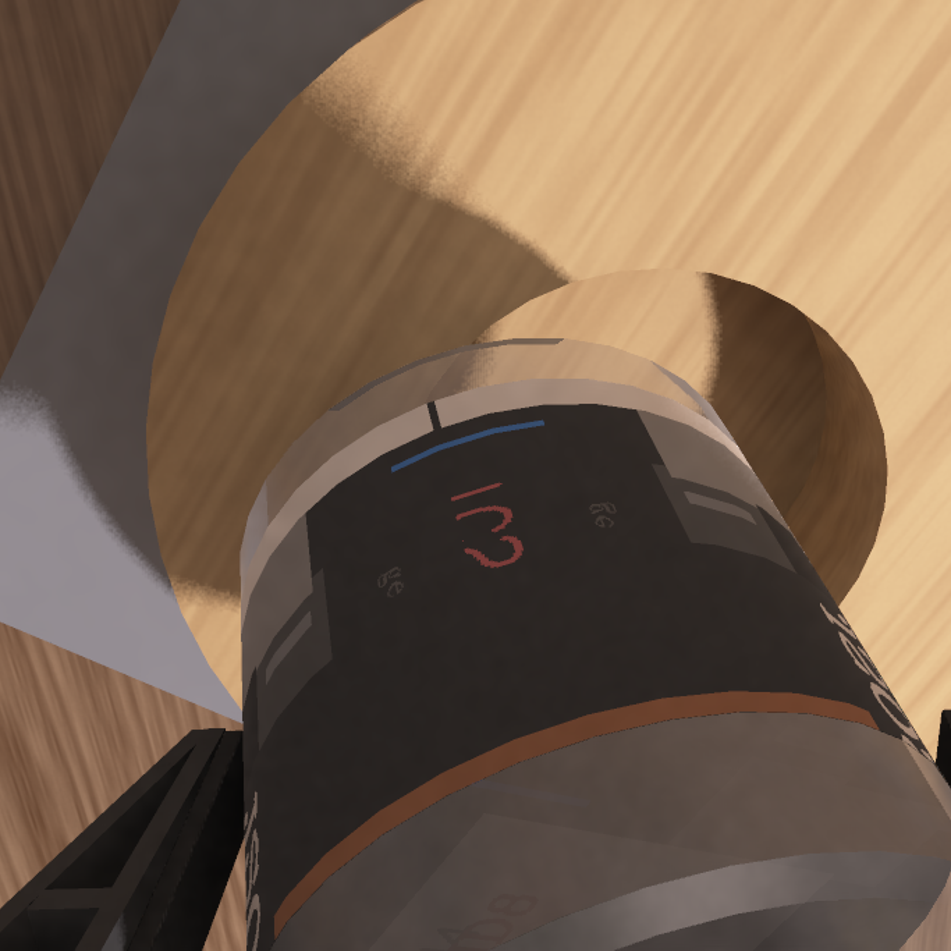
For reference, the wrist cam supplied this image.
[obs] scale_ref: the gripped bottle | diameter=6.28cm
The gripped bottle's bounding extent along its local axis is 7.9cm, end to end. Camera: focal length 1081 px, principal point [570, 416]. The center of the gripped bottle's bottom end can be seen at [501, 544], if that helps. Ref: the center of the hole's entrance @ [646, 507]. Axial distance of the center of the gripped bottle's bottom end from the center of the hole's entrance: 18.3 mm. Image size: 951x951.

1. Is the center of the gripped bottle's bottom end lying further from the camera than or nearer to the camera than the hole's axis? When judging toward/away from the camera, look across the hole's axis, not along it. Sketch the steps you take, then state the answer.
Leading end at [501, 544], hole at [646, 507]
Gap along the axis ≈ 18.3 mm
Pushed straight in, it lands at [498, 479]
Its miss has a component of 53.9 px nearer to the camera
Scale that way ≈ 6.23 px/mm
Offset = 53.9 / 6.23 = 8.7 mm
So: nearer
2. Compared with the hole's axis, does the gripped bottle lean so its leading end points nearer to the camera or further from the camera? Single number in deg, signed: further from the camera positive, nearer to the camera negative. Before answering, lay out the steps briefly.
If it were straight, the gripped bottle would be seen about 30° from end-on
It's seen about 44° from end-on
Its tail end leans 44 - 30 = 14° further from the camera, so its leading end points nearer to the camera
So: -14
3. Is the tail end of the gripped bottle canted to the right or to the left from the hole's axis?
right
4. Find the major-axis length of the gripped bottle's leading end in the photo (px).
476
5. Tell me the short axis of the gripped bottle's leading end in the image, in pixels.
343
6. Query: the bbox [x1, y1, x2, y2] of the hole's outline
[400, 270, 887, 705]
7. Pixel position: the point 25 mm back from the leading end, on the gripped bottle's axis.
[548, 700]
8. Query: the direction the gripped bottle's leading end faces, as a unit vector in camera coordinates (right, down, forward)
[-0.25, -0.57, 0.78]
